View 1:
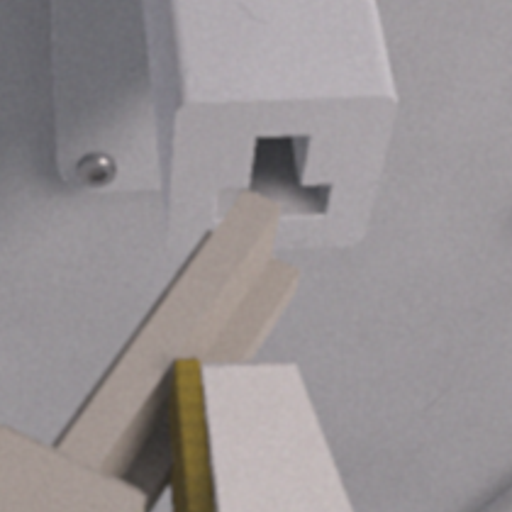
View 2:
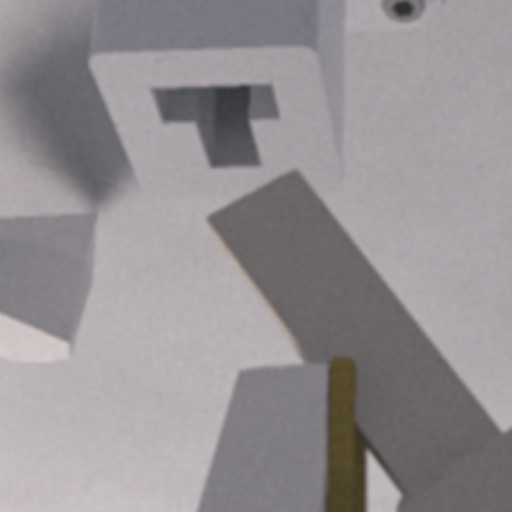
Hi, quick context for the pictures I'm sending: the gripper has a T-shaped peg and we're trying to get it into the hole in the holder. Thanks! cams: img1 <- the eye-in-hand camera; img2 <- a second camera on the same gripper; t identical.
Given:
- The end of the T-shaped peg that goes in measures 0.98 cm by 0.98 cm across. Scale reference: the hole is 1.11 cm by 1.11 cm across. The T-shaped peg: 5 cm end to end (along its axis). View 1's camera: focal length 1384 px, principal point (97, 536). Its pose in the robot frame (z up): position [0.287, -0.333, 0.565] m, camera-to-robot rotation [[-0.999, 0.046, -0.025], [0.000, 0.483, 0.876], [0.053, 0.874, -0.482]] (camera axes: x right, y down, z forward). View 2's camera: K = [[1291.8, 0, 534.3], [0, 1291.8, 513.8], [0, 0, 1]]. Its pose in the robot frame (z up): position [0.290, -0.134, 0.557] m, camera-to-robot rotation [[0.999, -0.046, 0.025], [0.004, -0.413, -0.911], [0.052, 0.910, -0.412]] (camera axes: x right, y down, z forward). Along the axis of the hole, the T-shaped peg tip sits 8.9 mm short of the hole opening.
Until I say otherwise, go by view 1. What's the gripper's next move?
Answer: Swing the T-shaped peg's rear end 31.3° right and 10.6° to the far side, pivoting on its tip. Shift the T-shaped peg 0.2 cm right and 0.3 cm to the far side. Then push it straight in.
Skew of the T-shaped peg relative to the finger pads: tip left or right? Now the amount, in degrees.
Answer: Right, 32.9°
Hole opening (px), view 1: (275, 179)
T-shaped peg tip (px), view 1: (259, 231)
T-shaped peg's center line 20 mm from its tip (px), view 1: (156, 379)
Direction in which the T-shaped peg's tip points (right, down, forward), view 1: [0.50, -0.74, 0.46]
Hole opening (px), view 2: (225, 128)
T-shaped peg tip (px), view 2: (257, 219)
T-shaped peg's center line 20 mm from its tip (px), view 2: (371, 371)
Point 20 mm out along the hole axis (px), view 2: (214, 303)
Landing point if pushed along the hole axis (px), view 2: (260, 146)
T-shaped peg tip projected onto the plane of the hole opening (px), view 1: (249, 160)
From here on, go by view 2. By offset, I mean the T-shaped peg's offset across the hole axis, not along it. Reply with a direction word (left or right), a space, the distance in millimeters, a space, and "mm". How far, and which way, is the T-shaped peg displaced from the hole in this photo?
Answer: right 3 mm
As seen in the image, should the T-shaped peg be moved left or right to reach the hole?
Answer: Left
